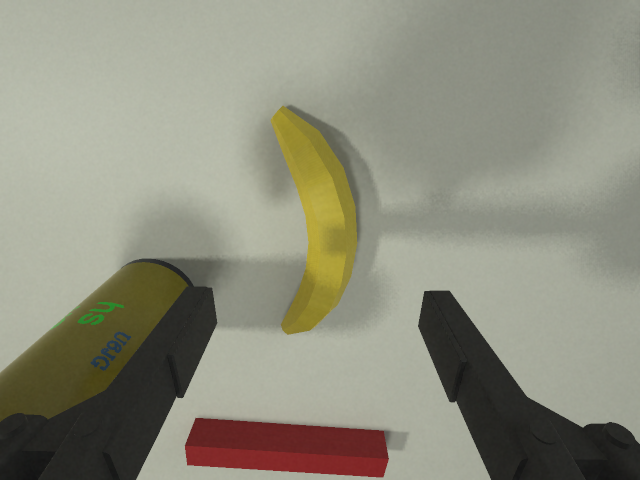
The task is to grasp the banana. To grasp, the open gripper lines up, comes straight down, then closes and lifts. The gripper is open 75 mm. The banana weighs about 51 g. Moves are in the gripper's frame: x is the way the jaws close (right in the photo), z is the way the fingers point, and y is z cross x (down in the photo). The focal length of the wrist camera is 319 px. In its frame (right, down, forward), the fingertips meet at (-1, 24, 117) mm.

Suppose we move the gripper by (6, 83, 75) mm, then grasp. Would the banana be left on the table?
Yes

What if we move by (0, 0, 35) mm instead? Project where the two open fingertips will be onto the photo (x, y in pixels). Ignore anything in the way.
(238, 259) and (399, 262)

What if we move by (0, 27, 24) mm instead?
(237, 321) and (397, 324)
